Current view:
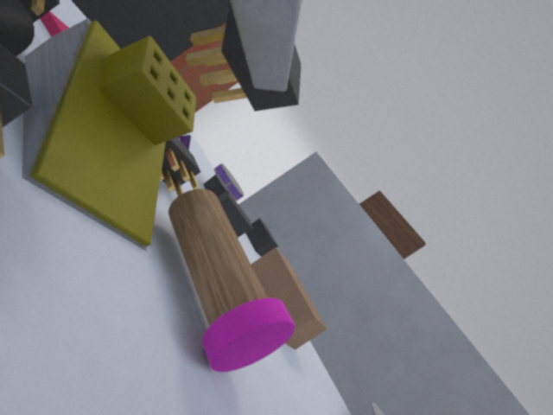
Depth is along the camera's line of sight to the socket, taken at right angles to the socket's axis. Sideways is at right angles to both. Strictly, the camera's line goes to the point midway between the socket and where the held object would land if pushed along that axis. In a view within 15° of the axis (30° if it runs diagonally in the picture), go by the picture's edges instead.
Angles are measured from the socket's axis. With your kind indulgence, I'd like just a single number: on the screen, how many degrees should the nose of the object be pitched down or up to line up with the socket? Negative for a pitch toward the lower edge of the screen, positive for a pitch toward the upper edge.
-9°
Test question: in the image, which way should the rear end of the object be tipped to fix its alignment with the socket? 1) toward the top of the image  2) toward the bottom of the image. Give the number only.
1
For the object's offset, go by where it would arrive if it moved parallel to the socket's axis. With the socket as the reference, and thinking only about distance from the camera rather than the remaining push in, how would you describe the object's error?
Further from the camera than the target
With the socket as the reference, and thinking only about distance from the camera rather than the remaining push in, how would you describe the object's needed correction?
Closer to the camera
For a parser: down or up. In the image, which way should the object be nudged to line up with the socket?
down
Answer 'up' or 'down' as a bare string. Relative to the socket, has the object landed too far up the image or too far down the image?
up
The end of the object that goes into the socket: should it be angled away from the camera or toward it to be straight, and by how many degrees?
Toward the camera, 7°
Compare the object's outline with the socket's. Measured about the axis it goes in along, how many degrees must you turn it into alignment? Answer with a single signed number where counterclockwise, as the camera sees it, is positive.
-7 degrees
